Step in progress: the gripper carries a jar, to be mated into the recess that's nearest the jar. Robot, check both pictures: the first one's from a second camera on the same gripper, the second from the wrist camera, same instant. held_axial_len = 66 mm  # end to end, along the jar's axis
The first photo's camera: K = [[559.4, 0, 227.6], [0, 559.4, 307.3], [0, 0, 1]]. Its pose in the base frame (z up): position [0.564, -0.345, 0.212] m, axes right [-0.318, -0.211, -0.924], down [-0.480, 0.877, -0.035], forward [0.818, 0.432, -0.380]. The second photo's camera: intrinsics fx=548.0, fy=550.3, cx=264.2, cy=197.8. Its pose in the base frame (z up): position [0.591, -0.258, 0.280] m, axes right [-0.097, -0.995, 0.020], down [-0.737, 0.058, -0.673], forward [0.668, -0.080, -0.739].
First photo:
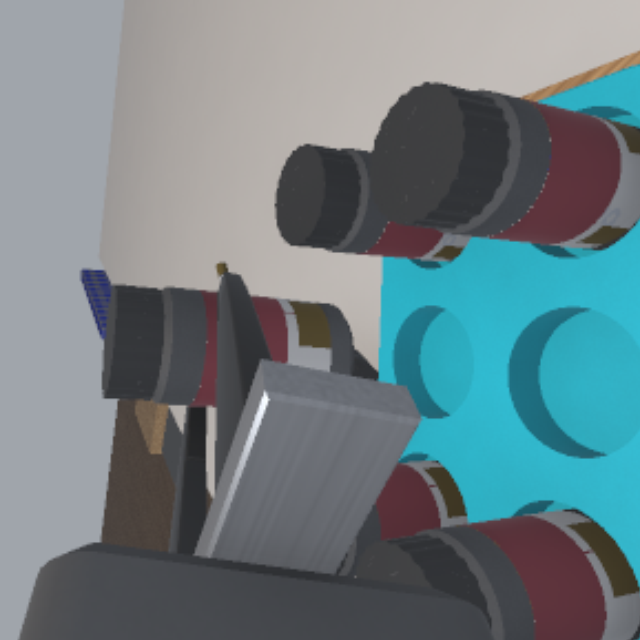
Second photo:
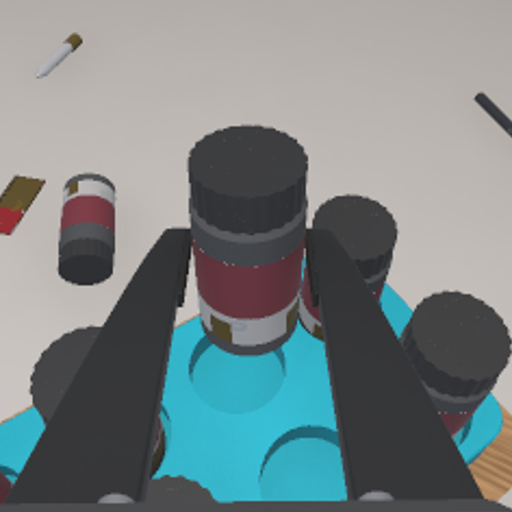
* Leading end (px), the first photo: (330, 357)
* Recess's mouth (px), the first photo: (429, 361)
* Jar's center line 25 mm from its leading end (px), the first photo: (251, 351)
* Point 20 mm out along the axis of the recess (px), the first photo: (381, 361)
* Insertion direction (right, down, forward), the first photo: [0.92, 0.04, 0.38]
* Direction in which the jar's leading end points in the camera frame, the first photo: [0.95, 0.09, 0.28]
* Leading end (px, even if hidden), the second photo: (249, 317)
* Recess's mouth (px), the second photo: (237, 365)
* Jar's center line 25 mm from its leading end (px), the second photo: (248, 266)
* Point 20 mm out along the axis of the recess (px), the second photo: (236, 340)
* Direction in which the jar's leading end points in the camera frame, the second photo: [-0.01, 0.75, 0.66]
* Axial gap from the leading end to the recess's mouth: 43.2 mm
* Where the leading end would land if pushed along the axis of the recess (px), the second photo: (249, 374)
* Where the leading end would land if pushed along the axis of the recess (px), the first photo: (442, 357)

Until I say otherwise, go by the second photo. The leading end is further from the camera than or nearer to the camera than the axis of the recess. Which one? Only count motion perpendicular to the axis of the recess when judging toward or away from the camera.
Nearer

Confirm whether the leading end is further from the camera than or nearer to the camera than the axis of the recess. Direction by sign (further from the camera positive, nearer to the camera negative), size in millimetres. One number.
-4.0

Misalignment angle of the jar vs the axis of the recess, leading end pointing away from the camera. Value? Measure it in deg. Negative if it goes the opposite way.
-7

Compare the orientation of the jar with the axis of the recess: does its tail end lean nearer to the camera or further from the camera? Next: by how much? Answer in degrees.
Further, 7°

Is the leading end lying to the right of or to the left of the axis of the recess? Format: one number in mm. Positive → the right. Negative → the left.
4.6

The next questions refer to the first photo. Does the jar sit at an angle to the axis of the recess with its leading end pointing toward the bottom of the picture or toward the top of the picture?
Down
